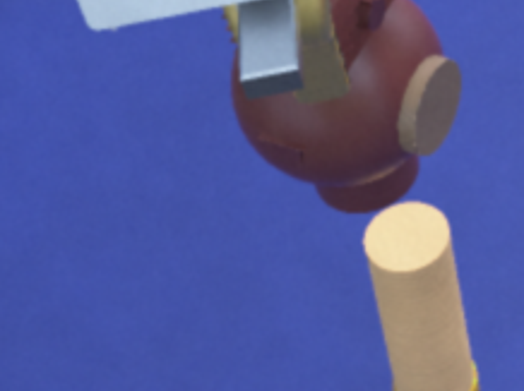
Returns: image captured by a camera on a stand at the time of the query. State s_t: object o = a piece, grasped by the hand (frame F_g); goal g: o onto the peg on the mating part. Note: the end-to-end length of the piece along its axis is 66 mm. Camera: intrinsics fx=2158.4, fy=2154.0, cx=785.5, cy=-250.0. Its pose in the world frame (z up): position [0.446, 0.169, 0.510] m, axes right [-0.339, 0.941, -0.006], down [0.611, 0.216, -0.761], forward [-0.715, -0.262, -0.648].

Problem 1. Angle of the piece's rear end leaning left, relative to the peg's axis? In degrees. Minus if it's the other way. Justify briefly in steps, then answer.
Lower end at [367, 170]
20 mm back along its center line: [349, 112]
If it were straight, that would be at [354, 108]
The difference has a component of 5.6 px left
At about 4.99 px/mm, that's 5.6 / 4.99 = 1.1 mm
Its rear end leans asin(1.1 / 20) = 3° that way, so its lower end points right
Final answer: 3
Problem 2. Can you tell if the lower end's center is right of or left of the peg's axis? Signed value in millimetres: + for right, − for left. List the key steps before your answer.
Lower end at [367, 170], peg at [406, 236]
Gap along the axis ≈ 24.3 mm
Pushed straight on, it lands at [381, 240]
Its miss has a component of 25.5 px left
Scale that way ≈ 4.67 px/mm
Offset = 25.5 / 4.67 = 5.5 mm
Final answer: -5.5
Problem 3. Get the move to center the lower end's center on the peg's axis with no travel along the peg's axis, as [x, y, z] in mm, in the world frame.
[-2.8, 4.7, 0.0]
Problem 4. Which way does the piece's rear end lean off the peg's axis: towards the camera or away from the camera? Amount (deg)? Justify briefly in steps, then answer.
If it were straight, the piece would be seen about 40° from end-on
It's seen about 38° from end-on
Its rear end leans 40 - 38 = 2° towards the camera, so its lower end points away from the camera
Final answer: towards, 2°
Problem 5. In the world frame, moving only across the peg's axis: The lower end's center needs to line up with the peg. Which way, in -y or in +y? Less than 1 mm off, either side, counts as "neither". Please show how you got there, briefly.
Move right ≈ 5.4 mm, along [-0.60, 0.80, 0.00]
Move away from the camera ≈ -0.6 mm, along [-0.80, -0.60, 0.00]
y: 5.4 × 0.8 + -0.6 × -0.6 = 4.7 mm
Final answer: +y
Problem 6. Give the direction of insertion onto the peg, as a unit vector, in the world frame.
[0.00, 0.00, -1.00]
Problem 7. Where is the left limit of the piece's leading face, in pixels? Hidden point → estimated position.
[314, 184]
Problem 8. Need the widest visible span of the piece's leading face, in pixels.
109 px
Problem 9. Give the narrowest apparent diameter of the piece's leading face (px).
83 px
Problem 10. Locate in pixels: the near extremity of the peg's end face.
[413, 269]
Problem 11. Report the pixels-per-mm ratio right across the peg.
4.7
